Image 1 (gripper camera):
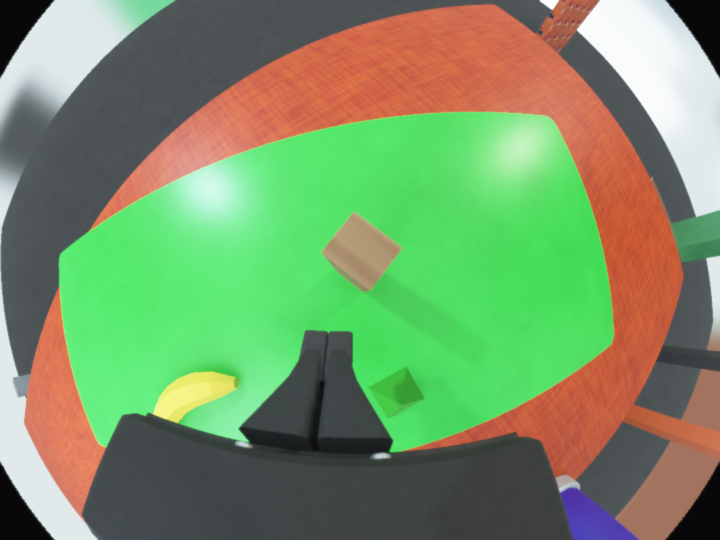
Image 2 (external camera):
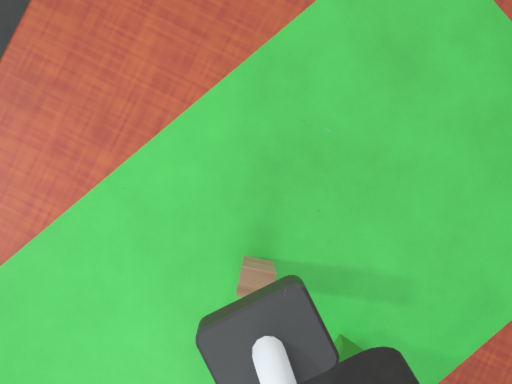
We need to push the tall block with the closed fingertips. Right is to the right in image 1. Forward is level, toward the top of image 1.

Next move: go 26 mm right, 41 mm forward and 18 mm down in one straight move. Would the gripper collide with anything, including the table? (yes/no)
yes
